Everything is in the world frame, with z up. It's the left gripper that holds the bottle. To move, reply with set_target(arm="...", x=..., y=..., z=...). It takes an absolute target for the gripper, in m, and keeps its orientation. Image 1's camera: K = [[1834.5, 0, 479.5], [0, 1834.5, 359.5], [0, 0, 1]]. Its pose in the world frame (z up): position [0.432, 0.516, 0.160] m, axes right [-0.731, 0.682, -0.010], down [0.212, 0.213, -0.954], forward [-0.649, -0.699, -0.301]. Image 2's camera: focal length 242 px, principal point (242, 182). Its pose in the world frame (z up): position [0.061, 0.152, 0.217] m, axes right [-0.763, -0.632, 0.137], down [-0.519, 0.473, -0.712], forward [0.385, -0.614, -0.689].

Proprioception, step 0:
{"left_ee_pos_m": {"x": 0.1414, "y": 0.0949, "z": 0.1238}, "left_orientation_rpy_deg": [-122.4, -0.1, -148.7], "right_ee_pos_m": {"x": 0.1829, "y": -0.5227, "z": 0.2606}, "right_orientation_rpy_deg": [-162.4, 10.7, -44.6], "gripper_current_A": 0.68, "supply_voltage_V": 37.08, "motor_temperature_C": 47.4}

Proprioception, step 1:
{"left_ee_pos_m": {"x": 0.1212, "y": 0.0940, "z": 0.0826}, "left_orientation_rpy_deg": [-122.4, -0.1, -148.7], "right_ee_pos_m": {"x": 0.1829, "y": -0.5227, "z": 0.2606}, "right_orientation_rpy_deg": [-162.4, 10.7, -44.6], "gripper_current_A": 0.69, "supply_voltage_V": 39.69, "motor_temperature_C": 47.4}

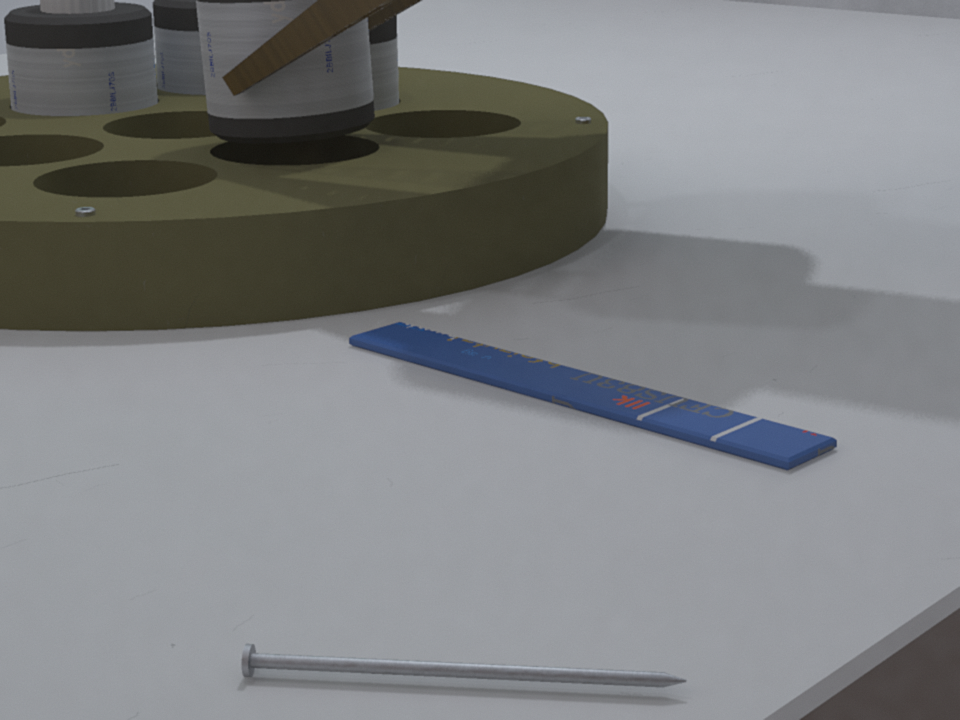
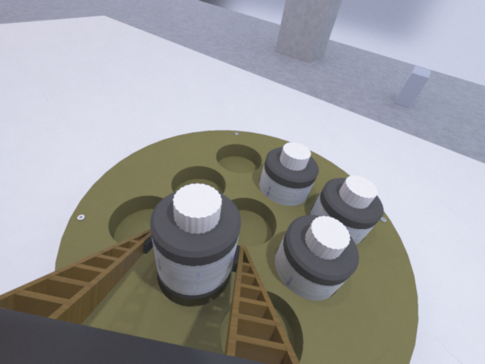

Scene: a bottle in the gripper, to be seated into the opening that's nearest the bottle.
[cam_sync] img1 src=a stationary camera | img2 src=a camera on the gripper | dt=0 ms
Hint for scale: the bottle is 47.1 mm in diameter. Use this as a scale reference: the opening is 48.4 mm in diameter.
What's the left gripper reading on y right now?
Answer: 0.0940 m
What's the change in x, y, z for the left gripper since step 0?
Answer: {"x": -0.0202, "y": -0.0009, "z": -0.0412}
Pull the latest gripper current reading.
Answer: 0.69 A
